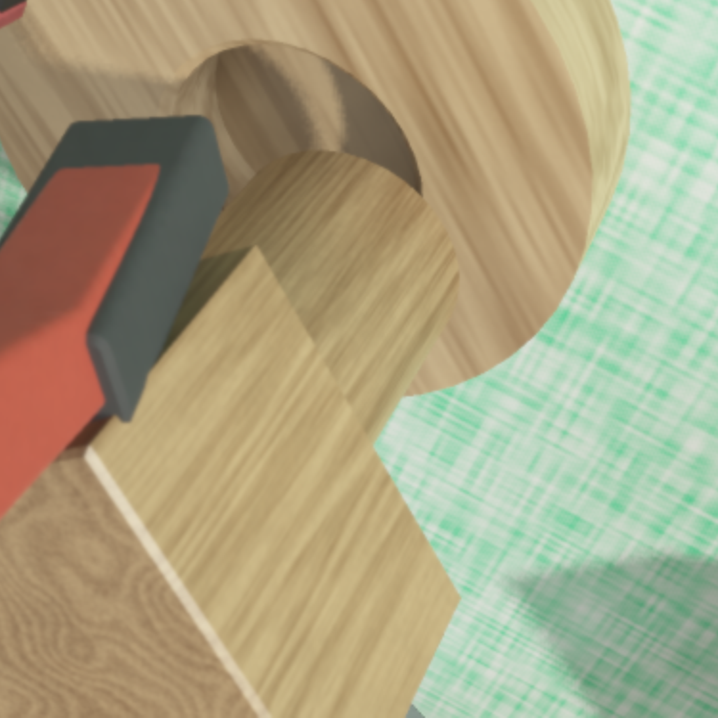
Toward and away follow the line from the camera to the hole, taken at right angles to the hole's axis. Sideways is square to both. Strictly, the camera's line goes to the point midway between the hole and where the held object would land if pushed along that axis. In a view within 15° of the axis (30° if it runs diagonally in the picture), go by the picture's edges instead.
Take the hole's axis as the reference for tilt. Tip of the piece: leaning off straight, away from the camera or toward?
Away
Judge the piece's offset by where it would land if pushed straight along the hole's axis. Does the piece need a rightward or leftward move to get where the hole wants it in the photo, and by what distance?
Leftward, 11 mm
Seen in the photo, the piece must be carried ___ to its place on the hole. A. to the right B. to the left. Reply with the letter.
B
